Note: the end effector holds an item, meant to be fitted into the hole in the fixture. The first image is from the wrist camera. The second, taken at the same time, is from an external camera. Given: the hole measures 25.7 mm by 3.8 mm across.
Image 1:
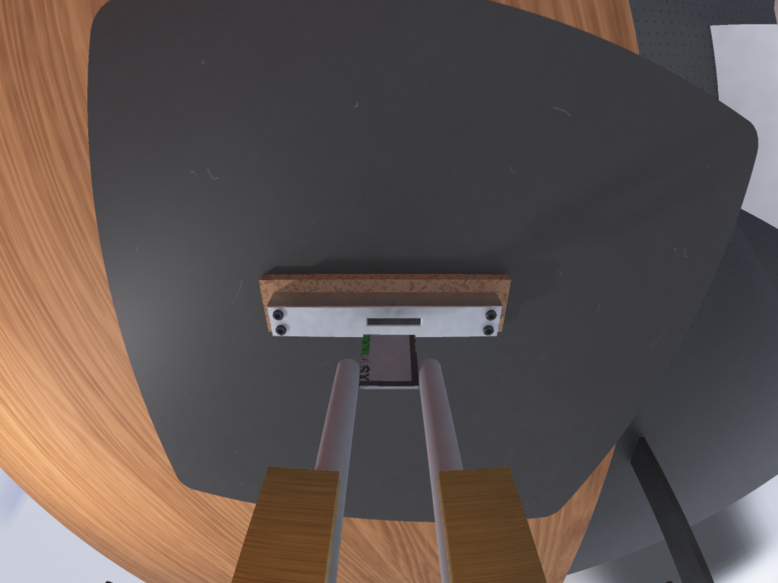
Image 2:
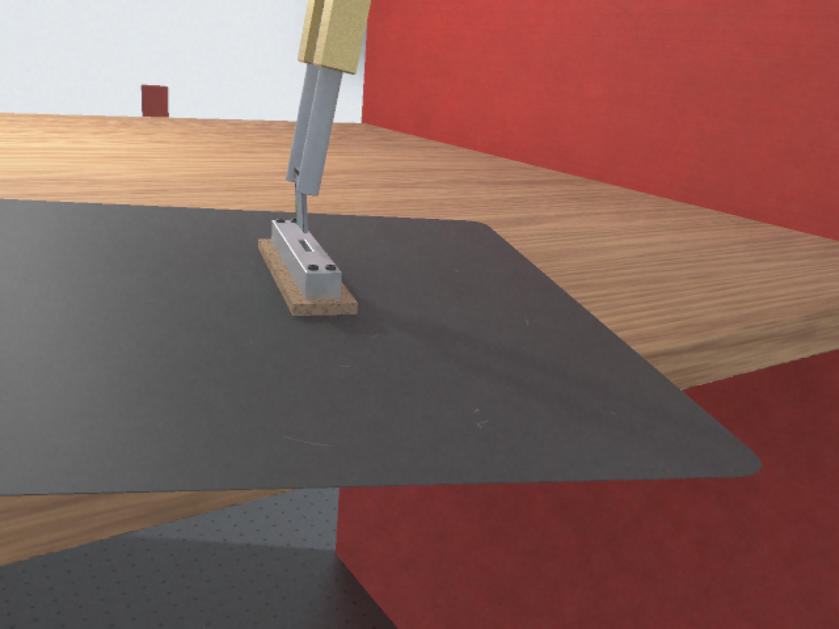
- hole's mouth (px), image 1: [394, 322]
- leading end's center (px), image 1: [389, 336]
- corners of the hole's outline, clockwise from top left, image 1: [367, 318], [421, 318], [420, 325], [367, 325]
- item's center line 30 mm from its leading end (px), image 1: [388, 384]
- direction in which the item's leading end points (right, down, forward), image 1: [0.00, -0.55, 0.83]
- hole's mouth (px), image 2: [305, 245]
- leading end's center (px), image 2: [302, 228]
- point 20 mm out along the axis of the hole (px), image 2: [306, 209]
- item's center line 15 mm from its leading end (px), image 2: [301, 201]
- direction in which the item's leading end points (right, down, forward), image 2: [-0.02, 0.94, 0.34]
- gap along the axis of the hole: 8.9 mm
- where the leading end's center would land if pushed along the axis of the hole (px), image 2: [301, 244]
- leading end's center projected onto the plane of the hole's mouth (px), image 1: [389, 325]

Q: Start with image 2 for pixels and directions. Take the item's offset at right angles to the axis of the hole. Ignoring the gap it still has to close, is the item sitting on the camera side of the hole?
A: No

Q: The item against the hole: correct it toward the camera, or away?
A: toward the camera

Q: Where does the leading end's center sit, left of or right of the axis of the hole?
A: left

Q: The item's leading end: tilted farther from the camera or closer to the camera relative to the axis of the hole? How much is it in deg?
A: farther, 0.5°

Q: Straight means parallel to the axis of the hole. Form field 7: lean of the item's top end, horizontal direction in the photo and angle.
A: Left, 4.1°

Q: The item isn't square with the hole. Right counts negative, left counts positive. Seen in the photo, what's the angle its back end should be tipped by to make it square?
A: -4.1°
